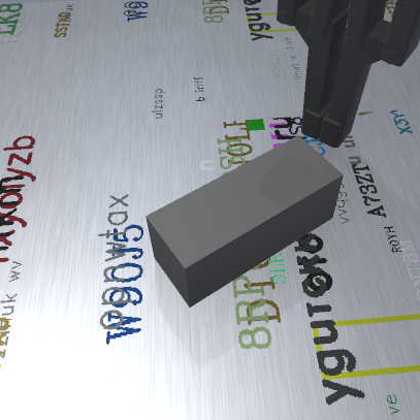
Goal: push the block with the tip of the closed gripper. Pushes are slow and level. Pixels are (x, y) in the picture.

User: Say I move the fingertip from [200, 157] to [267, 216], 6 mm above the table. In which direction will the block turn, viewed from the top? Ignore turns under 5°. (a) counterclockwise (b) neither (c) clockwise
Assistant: c
